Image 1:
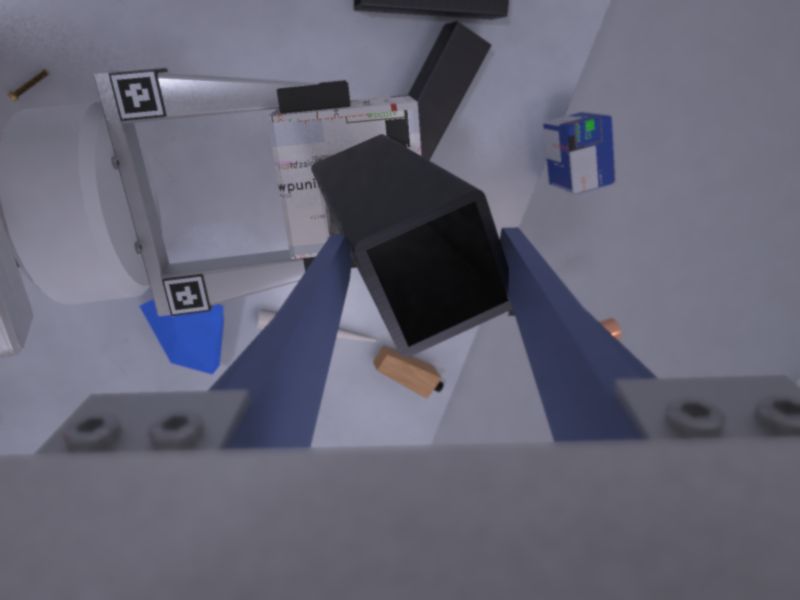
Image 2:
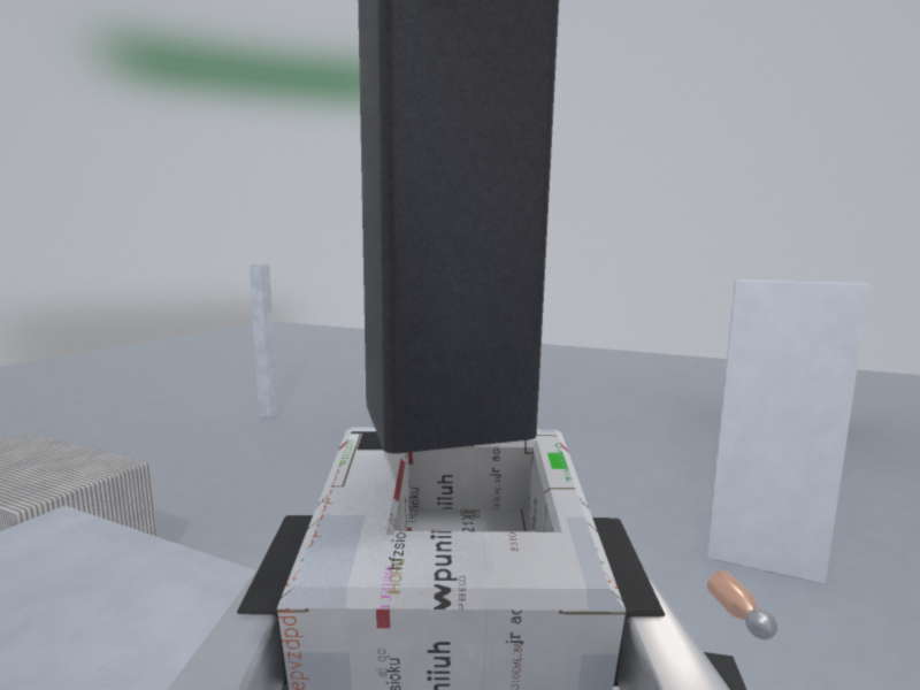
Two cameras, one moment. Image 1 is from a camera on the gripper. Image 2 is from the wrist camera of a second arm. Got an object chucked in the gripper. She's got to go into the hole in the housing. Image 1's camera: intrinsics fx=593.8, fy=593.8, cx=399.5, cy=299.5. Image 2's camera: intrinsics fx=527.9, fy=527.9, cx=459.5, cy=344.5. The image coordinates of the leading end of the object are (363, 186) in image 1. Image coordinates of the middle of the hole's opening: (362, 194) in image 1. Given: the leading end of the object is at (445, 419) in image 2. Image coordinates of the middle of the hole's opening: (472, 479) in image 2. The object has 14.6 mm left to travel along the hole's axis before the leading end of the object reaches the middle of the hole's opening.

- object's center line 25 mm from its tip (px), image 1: (375, 201)
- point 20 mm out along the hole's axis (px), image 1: (363, 206)
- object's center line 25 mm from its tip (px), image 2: (446, 301)
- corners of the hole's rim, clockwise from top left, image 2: (408, 441), (533, 443), (554, 528), (393, 526)
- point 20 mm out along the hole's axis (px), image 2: (474, 397)
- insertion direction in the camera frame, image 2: [-0.01, 0.93, 0.35]
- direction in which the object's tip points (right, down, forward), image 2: [-0.02, 0.98, 0.21]
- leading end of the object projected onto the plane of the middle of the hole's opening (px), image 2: (444, 477)
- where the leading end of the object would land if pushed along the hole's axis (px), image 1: (362, 179)

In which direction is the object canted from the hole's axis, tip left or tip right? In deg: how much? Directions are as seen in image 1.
9 deg left

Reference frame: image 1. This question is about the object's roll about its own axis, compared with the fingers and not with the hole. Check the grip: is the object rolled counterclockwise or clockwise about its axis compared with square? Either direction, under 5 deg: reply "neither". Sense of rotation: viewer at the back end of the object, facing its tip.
counterclockwise

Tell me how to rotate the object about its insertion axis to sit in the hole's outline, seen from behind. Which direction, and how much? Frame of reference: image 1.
Clockwise, 16 degrees

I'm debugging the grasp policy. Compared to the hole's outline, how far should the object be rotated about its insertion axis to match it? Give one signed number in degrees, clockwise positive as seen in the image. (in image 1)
16°

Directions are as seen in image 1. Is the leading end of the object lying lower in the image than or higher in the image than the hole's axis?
higher

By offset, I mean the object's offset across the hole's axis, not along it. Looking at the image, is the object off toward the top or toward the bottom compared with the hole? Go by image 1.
It's off toward the top of the image.

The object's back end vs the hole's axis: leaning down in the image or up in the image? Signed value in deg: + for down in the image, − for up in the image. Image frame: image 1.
0

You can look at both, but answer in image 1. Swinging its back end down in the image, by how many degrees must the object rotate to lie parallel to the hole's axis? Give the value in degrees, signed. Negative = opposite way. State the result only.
0

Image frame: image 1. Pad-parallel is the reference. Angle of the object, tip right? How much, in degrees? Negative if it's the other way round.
-15
